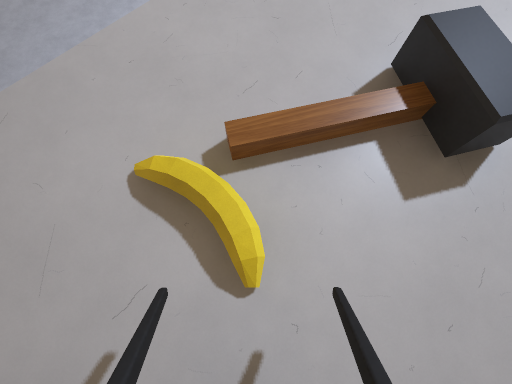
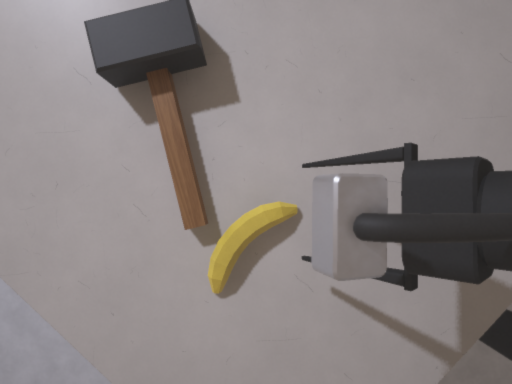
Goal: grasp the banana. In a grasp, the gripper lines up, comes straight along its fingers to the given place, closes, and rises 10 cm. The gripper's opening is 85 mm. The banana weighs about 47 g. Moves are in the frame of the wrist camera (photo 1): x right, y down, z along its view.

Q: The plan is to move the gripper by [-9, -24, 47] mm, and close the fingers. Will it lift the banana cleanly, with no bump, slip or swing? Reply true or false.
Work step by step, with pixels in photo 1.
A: Open fingertips: [178, 231] and [299, 231]
Their height above the table: 8 mm
Way in: clear.
The fingers overlap it by 20 mm from their tips.
Width at the pads: 30 mm
Once gripped, the pads press on it about 5° from head-on.
Weight: about 47 g
Center of mass: [208, 202]
The pads can hold that.
Answer: true
